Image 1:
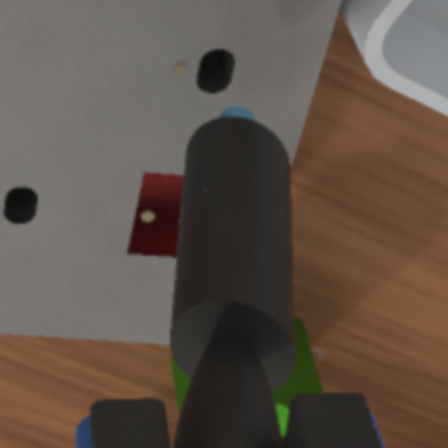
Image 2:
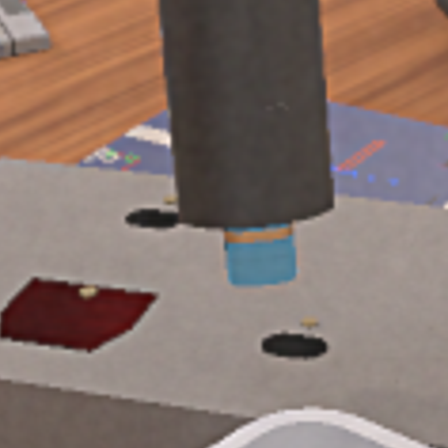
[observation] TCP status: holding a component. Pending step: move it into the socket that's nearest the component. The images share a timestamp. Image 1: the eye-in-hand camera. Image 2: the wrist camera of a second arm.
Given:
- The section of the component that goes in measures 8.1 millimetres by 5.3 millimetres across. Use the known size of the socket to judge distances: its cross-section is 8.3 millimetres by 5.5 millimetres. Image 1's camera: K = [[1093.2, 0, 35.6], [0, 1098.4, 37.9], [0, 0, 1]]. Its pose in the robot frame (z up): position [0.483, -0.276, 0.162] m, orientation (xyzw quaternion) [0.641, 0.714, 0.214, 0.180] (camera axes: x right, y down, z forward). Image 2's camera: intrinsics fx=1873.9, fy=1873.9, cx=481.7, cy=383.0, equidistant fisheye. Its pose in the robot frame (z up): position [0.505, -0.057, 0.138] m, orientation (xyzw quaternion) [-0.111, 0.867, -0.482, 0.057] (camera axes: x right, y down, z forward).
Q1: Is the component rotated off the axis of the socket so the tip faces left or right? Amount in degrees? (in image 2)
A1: right, 2°

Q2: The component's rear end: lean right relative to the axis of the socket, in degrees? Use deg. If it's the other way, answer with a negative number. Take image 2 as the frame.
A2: -2

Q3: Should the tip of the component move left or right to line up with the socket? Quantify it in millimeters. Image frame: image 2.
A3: right, 3.3 mm

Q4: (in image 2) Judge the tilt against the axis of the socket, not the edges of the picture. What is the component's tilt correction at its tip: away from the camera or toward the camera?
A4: The tip needs 11° away from the camera.

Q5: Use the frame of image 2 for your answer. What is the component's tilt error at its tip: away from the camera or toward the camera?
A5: The tip is off by 11° toward the camera.

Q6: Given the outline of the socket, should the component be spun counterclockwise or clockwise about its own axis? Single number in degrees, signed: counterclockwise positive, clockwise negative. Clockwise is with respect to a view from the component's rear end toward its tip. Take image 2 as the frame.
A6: -24

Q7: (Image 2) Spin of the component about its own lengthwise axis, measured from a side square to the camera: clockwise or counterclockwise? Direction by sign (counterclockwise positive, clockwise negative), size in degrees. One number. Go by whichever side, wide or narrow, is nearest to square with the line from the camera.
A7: 1

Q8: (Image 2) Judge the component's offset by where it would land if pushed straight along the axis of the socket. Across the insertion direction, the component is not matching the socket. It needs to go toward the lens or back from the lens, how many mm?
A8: Back from the lens, 1.3 mm.
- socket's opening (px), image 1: (215, 71)
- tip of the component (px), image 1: (238, 125)
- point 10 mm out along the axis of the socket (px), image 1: (226, 110)
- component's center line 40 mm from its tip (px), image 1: (231, 351)
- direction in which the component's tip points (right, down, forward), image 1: [0.17, -0.60, 0.78]
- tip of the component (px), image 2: (262, 279)
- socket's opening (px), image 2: (294, 346)
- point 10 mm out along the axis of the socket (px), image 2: (290, 272)
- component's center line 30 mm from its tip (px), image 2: (240, 22)
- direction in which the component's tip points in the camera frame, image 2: [0.05, 0.93, 0.36]
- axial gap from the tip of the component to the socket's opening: 10.0 mm
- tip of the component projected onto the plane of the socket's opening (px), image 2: (267, 353)
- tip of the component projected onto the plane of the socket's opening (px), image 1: (227, 86)

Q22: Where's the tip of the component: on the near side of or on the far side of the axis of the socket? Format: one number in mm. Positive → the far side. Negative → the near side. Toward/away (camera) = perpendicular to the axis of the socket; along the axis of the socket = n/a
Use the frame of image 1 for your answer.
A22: 3.3

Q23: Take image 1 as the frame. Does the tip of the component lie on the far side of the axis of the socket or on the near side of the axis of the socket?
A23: far side

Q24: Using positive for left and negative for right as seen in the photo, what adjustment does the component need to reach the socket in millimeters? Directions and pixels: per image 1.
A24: +1.1 mm

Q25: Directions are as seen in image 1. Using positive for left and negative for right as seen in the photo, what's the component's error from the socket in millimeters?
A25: -1.1 mm
